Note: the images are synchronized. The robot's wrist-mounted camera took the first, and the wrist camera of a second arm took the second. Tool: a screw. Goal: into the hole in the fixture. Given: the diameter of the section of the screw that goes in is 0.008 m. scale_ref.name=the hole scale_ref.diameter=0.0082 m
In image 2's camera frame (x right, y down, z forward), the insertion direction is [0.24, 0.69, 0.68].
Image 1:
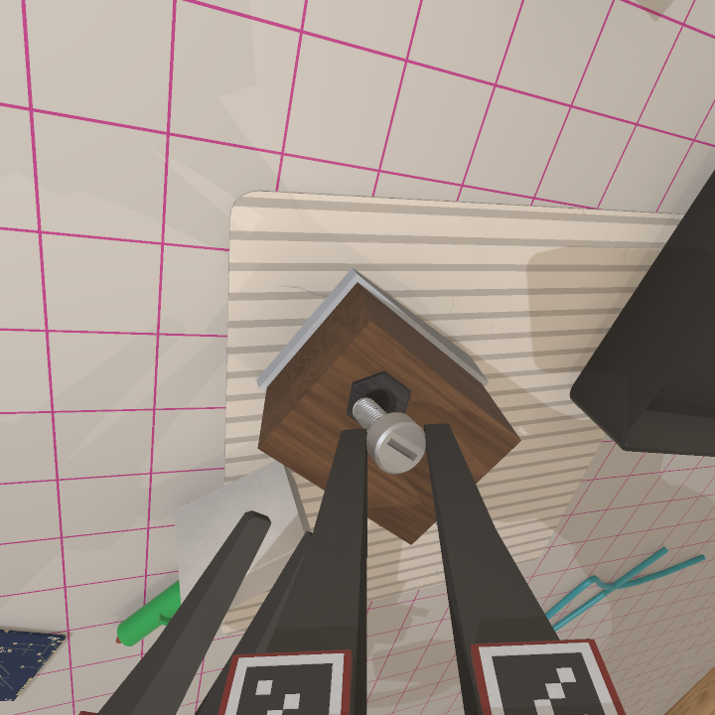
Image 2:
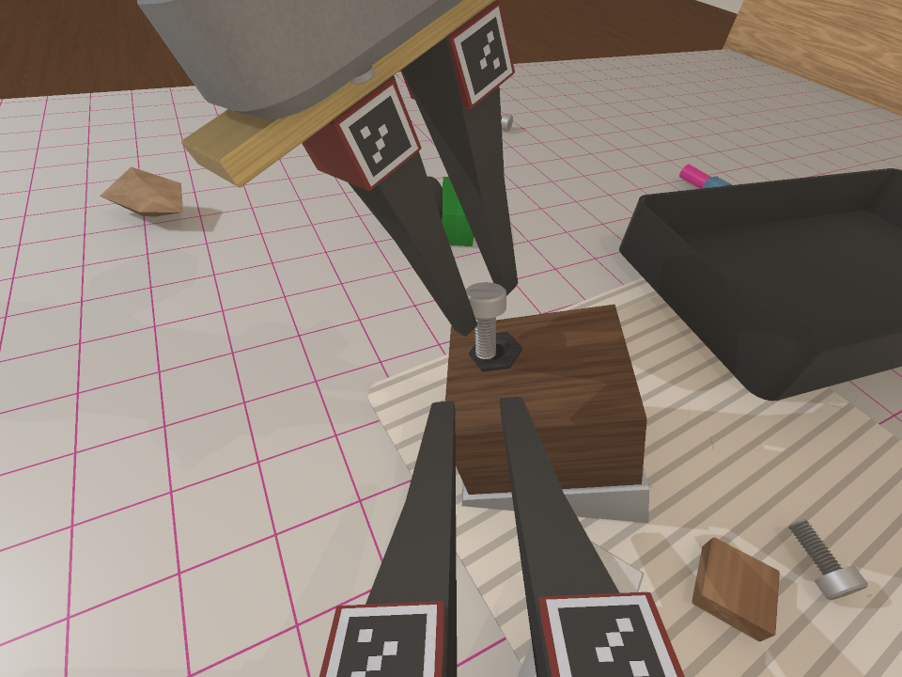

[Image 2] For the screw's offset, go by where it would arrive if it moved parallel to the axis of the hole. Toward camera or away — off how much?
2.9 mm toward the camera.
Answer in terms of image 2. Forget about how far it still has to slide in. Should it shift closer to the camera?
No
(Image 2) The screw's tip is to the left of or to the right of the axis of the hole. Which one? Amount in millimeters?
3.9 mm left
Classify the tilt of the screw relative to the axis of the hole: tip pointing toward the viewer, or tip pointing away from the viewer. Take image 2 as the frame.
toward
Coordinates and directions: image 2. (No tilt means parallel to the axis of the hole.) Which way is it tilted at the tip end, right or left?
left
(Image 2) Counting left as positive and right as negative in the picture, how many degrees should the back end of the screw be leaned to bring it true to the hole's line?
12.1°
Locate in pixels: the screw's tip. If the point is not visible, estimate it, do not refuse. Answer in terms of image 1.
(363, 409)
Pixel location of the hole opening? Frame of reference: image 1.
(378, 404)
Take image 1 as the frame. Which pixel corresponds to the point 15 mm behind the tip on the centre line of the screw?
(383, 429)
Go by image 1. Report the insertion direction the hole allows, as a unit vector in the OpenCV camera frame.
[-0.10, -0.39, 0.92]
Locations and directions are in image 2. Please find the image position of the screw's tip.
(485, 353)
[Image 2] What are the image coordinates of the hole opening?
(494, 348)
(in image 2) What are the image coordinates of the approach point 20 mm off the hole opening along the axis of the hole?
(485, 311)
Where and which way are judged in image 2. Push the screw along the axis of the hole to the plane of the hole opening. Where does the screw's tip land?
(486, 356)
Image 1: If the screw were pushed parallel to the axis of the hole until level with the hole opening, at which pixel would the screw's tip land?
(363, 406)
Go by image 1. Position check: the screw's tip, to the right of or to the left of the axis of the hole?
left
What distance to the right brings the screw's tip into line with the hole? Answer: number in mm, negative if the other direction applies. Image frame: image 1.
4.8
